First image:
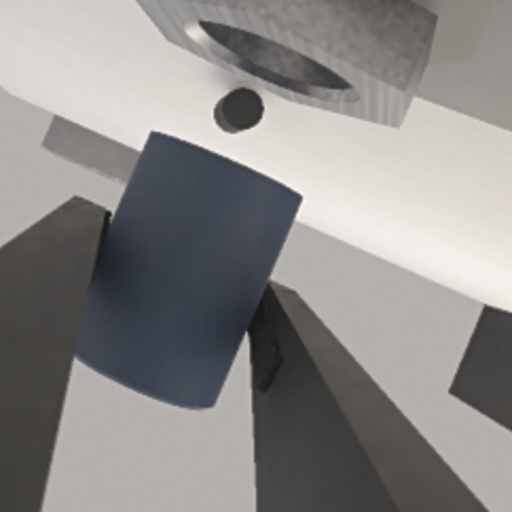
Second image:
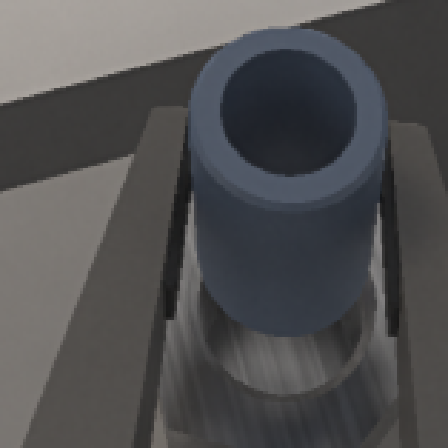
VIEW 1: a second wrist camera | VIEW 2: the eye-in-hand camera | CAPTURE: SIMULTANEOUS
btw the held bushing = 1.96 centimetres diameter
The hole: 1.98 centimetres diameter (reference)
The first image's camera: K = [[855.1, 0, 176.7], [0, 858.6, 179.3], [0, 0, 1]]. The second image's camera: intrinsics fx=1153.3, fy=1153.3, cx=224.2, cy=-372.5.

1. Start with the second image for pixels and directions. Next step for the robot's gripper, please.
It's lined up and straight, so slide it straight in.
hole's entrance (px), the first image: (270, 63)
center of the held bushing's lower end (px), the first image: (226, 165)
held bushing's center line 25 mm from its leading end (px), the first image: (141, 362)
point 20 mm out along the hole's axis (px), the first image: (203, 219)
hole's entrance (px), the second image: (281, 296)
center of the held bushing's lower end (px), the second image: (283, 241)
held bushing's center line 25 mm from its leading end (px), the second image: (288, 118)
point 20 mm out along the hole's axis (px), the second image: (284, 210)
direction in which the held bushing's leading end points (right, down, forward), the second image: [0.01, 0.81, 0.59]
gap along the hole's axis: 13.1 mm
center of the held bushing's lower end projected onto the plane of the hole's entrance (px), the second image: (281, 296)
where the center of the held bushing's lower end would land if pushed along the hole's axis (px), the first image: (270, 63)
